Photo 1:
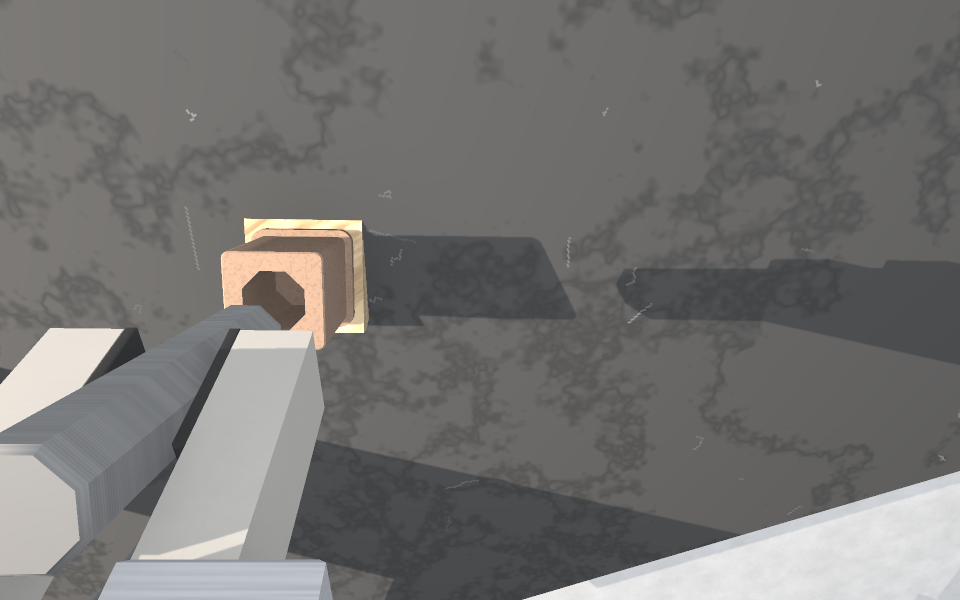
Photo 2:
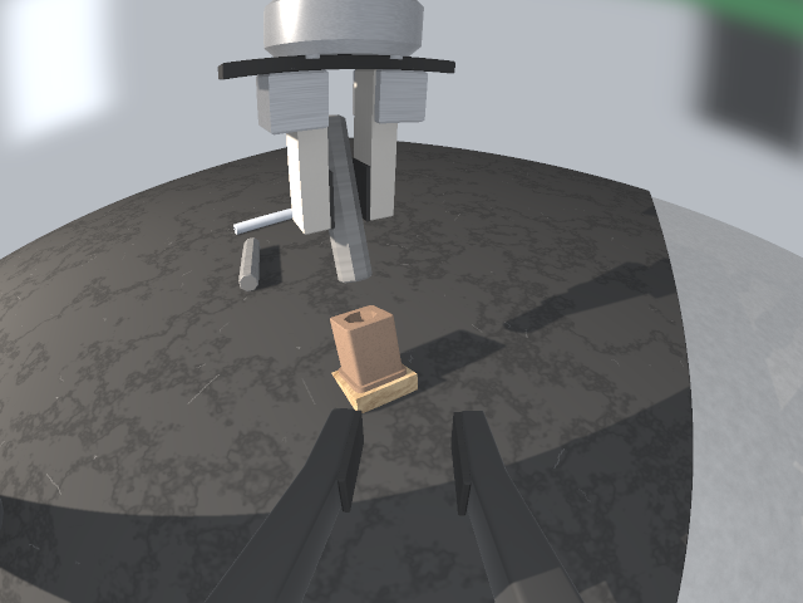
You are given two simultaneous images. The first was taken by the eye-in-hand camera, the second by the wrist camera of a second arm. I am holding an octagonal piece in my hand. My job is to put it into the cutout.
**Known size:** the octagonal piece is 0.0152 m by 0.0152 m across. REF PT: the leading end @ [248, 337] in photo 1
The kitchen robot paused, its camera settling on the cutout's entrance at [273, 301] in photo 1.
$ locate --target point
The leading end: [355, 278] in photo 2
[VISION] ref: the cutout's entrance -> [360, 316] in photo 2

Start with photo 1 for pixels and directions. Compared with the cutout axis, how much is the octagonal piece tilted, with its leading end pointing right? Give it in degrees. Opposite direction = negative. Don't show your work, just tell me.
-1

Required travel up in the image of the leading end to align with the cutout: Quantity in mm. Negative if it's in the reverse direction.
+3.6

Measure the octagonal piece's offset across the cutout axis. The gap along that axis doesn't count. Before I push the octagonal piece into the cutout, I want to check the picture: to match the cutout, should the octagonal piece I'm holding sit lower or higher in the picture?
higher

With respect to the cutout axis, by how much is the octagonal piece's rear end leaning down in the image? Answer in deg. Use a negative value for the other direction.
-2
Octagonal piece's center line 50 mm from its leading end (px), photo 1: [138, 420]
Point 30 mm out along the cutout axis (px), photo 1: [231, 334]
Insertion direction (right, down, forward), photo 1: [-0.02, -0.21, 0.98]
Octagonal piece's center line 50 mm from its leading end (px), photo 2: [336, 174]
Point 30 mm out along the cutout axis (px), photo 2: [349, 258]
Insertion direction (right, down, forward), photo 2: [0.15, 0.94, 0.30]
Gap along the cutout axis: 20.1 mm
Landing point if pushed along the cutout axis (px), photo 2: [363, 318]
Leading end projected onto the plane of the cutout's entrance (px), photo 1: [274, 315]

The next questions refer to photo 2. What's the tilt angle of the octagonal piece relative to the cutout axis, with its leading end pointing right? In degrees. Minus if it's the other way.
0
